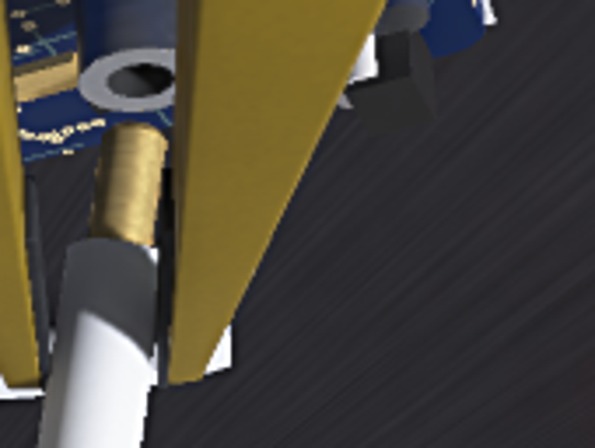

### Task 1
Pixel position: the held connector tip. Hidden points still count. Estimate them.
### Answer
[135, 130]
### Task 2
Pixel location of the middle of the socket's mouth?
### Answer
[140, 80]
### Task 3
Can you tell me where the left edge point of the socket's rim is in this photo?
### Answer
[105, 83]
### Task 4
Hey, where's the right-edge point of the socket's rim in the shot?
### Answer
[175, 77]
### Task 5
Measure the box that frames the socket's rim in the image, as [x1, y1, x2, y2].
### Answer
[105, 63, 175, 97]
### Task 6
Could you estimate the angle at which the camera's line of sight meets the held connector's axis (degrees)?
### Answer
69°
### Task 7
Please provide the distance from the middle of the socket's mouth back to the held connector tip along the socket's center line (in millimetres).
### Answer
4.5 mm
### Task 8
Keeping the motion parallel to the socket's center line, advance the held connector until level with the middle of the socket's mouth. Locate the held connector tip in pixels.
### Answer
[133, 81]
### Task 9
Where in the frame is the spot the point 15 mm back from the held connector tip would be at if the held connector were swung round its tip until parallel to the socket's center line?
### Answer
[141, 296]
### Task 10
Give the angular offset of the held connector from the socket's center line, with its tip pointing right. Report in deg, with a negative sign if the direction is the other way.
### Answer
10
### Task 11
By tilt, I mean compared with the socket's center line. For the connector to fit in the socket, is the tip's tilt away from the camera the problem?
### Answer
No
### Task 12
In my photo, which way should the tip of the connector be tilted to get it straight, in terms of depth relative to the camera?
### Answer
Away from the camera
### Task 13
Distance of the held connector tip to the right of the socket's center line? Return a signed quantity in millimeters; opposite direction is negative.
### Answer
-0.6
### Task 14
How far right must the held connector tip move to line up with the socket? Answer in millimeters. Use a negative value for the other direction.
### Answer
0.6
